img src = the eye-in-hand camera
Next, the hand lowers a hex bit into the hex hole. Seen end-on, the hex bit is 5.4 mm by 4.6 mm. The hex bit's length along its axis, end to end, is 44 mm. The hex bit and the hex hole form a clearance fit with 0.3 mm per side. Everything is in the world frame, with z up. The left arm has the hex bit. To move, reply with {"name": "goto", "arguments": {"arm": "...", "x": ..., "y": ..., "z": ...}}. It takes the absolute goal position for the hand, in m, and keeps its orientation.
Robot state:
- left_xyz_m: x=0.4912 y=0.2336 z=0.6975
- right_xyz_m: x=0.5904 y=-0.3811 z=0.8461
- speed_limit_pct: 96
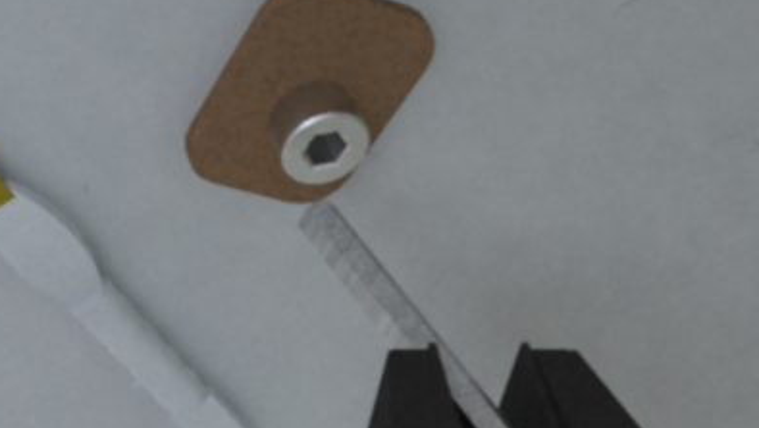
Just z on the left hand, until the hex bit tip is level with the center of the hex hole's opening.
{"name": "goto", "arguments": {"arm": "left", "x": 0.4912, "y": 0.2336, "z": 0.6867}}

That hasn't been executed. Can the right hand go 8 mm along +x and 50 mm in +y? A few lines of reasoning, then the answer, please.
Now at x=0.5904 y=-0.3811 z=0.8461
Move by x=0.0080 y=0.0500 z=0.0000
x: 0.5904 + 0.0080 = 0.5984
y: -0.3811 + 0.0500 = -0.3311
z: 0.8461 + 0.0000 = 0.8461
Answer: {"name": "goto", "arguments": {"arm": "right", "x": 0.5984, "y": -0.3311, "z": 0.8461}}
